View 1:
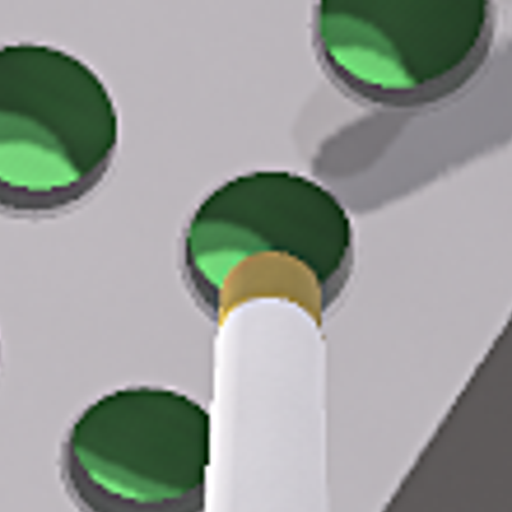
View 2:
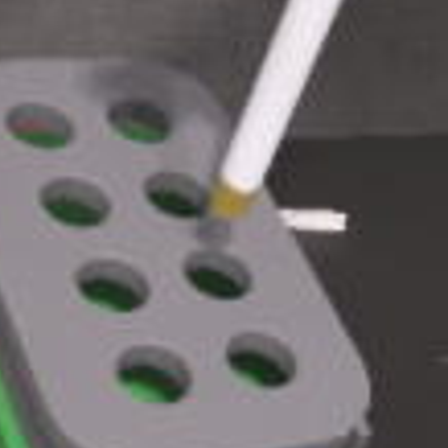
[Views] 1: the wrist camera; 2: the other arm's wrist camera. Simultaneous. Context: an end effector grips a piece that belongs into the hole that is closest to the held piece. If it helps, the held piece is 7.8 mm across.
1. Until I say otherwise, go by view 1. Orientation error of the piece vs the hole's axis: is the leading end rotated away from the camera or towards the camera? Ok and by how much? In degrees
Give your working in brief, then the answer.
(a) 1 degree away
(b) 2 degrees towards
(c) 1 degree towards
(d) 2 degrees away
If it were straight, the piece would be seen about 23° from end-on
It's seen about 25° from end-on
Its rear end leans 25 - 23 = 2° away from the camera, so its leading end points towards the camera
=> b
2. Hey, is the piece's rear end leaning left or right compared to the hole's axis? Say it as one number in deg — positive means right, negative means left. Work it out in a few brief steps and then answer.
Leading end at [270, 292]
30 mm back along its center line: [266, 491]
If it were straight, that would be at [278, 471]
The difference has a component of 12.7 px left
At about 15.53 px/mm, that's 12.7 / 15.53 = 0.8 mm
Its rear end leans asin(0.8 / 30) = 2° that way, so its leading end points right
=> -2
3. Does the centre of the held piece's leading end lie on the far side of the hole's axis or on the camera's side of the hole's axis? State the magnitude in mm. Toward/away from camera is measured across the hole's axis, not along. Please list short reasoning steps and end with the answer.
View 1: leading end at [270, 292], hole at [270, 254]
View 2: leading end at [227, 208], hole at [218, 271]
Let g be the gap along the axis, d the offset away from view 1's camera, and s the offset to the right in view 1
s ≈ -0.1 mm
In view 1 it looks 3.0 mm out along the axis: 0.37 g + 0.93 d = 3.0
In view 2 it looks 11.9 mm out along the axis: 0.74 g - 0.25 d + 0.63 s = 11.9
Solving: g = 15.2 mm, d = -2.8 mm
=> camera's side, 2.8 mm
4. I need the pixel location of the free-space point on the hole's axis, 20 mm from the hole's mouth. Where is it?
[274, 349]
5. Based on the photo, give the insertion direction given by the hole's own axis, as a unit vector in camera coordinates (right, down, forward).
[0.01, -0.42, 0.91]
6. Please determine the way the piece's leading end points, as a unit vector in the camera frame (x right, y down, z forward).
[0.04, -0.47, 0.88]
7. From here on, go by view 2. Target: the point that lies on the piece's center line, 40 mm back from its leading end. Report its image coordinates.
[295, 46]
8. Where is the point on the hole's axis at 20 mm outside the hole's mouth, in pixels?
[245, 199]
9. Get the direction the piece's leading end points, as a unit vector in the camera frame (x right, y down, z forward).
[-0.31, 0.53, 0.79]
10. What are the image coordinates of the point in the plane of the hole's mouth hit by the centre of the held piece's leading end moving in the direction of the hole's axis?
[207, 263]
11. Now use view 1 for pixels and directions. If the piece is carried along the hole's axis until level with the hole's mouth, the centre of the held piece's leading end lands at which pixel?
[267, 223]
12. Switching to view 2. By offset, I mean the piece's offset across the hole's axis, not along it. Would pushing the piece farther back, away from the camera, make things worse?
Yes
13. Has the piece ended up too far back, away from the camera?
Yes
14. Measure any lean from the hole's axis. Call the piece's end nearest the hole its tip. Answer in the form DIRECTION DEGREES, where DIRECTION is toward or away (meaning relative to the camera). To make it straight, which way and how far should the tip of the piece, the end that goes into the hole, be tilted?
toward 2
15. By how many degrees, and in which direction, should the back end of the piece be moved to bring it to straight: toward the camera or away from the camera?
2°, away from the camera
